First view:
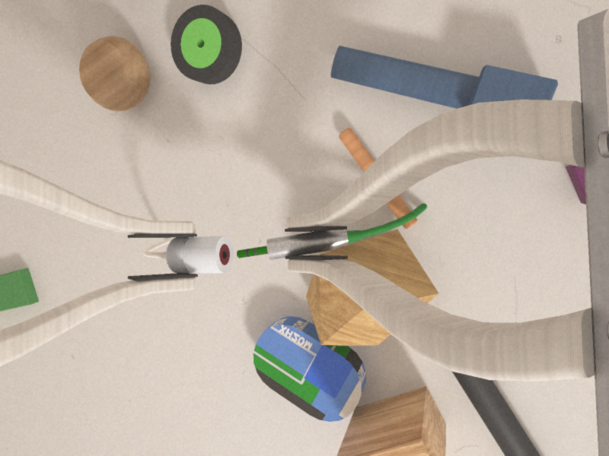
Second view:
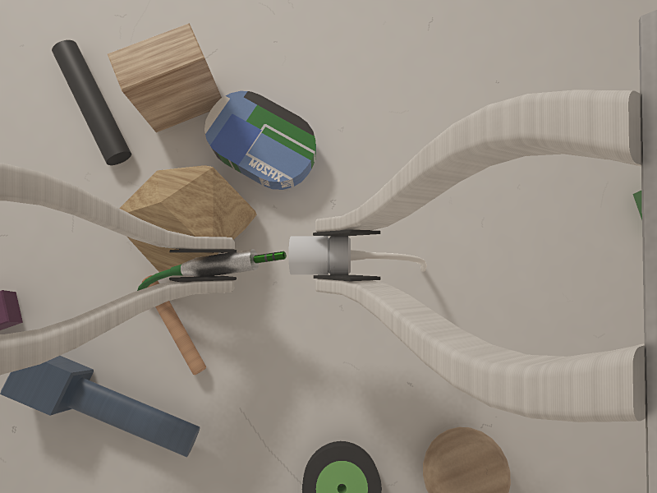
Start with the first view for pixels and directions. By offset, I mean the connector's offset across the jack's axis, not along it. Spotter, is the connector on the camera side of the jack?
No
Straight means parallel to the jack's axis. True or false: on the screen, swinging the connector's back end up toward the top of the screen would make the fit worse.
True
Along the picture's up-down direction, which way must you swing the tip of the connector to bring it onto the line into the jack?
Upward
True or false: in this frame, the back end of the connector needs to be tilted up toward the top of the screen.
False
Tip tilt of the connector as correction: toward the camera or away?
As correction, the tip should be tilted 12.0° away from the camera.
